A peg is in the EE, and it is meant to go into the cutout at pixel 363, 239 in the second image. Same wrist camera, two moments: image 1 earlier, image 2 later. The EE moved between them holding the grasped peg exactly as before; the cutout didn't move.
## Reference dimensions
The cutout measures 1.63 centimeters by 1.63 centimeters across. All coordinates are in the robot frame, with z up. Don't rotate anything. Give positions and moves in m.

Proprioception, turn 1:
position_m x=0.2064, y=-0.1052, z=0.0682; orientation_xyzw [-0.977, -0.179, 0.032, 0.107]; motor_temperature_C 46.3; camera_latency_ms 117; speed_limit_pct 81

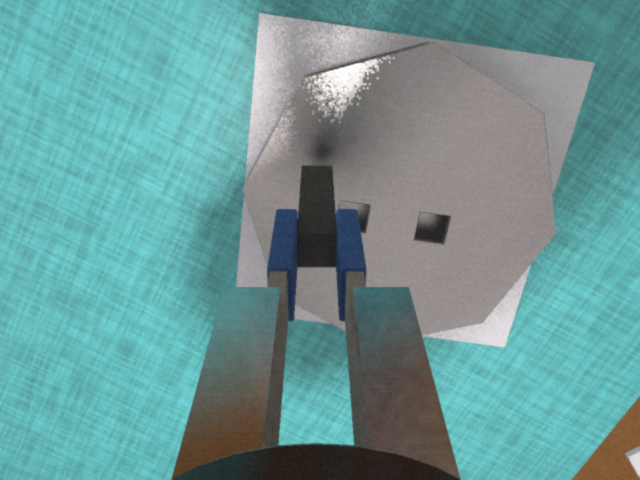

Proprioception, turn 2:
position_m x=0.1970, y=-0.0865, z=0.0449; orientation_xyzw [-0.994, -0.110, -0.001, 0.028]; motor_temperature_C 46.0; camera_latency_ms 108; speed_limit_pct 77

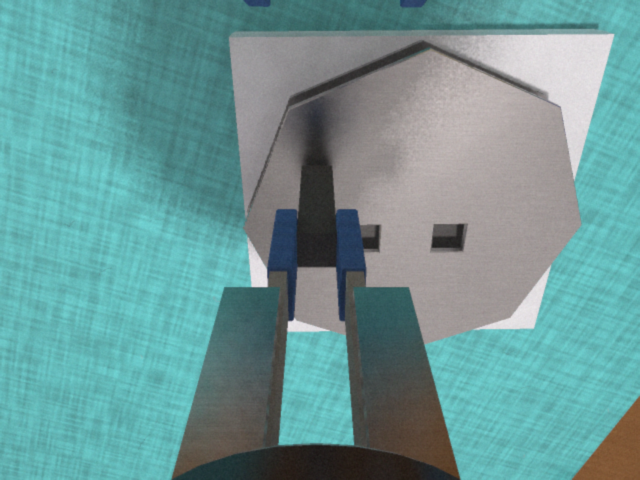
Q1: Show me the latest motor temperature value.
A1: 46.0 C
